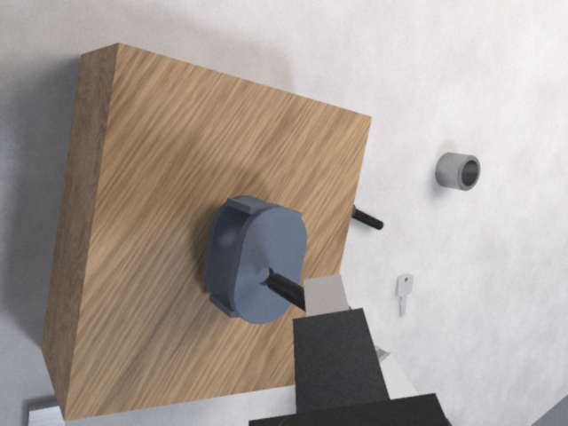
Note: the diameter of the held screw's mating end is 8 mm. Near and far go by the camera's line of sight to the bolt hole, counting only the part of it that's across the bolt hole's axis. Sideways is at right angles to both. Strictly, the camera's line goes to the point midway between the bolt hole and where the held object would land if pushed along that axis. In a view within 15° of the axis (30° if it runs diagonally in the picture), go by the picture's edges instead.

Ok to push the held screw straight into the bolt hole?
Yes. It's lined up and straight, so guide it straight in.
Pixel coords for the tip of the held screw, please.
(274, 281)
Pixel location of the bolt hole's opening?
(266, 276)
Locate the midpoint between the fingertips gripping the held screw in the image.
(328, 311)
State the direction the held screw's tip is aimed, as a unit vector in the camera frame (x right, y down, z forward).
[-0.56, -0.21, 0.81]
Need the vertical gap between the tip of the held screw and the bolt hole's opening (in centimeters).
0.66 cm
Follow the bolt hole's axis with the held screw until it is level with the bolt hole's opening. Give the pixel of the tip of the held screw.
(266, 276)
